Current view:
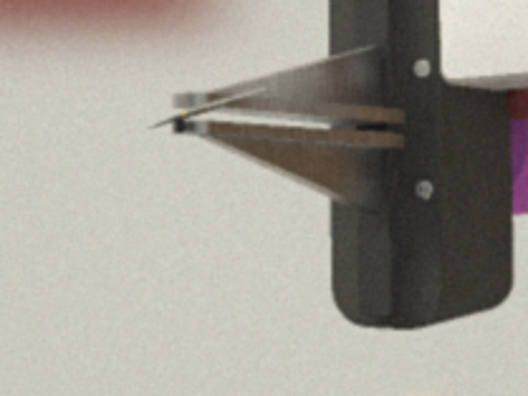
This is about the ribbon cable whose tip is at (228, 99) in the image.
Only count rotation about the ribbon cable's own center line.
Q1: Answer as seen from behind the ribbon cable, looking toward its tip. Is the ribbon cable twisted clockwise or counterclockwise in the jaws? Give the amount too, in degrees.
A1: Clockwise, 16 degrees
